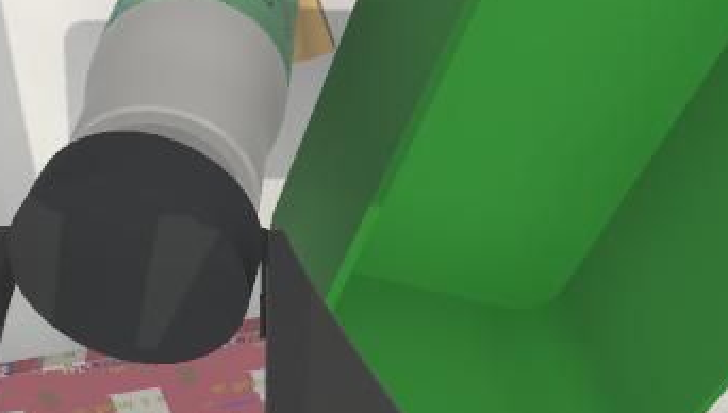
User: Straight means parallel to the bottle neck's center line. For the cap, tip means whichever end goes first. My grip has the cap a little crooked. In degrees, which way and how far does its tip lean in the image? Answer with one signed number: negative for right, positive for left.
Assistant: -5°
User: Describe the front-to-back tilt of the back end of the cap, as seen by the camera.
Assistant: Leaning away from the camera
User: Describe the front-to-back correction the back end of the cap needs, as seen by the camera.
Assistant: Leaning toward the camera
